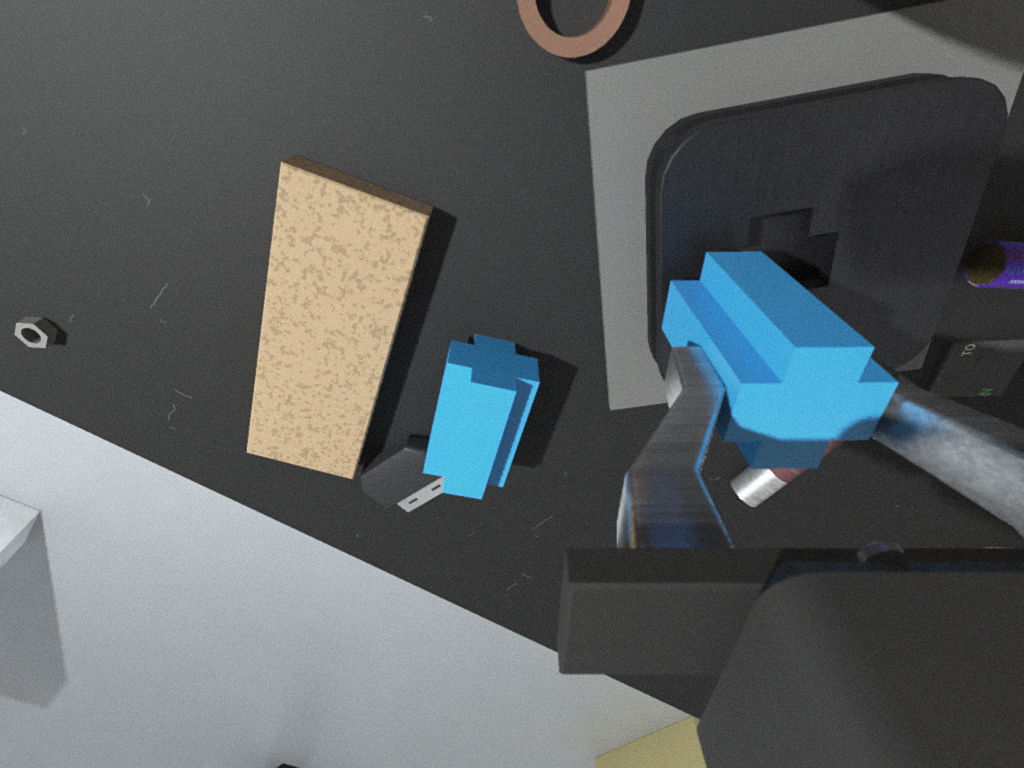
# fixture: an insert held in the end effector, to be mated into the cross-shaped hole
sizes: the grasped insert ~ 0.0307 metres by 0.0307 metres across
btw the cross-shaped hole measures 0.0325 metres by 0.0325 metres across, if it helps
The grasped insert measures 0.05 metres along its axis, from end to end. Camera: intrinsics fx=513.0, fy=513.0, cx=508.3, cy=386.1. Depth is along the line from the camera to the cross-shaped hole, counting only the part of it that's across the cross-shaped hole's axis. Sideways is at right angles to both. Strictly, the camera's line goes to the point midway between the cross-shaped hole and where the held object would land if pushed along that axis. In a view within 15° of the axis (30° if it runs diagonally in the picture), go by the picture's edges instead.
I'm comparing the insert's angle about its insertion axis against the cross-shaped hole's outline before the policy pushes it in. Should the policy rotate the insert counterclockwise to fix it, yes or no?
Yes.
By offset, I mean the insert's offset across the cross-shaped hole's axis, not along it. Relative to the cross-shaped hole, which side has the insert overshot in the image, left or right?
Left
